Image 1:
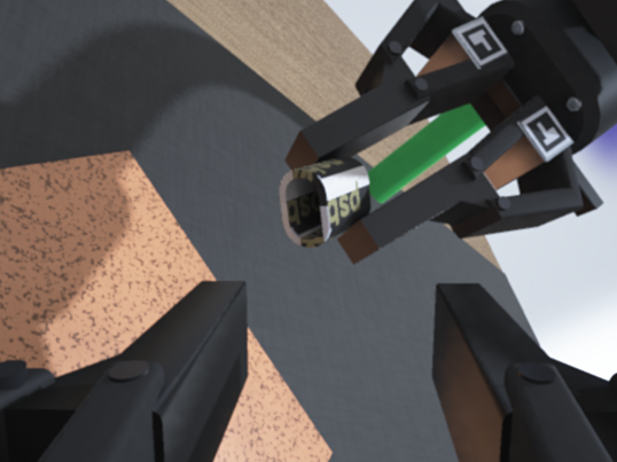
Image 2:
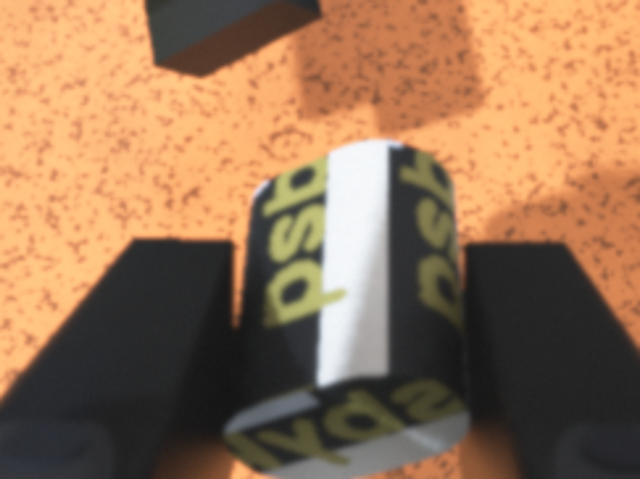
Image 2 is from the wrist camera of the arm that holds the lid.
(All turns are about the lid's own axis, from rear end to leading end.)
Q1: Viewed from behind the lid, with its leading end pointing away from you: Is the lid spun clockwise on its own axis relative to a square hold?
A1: No
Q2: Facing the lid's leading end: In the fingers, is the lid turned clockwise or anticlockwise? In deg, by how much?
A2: Clockwise, 32.0°
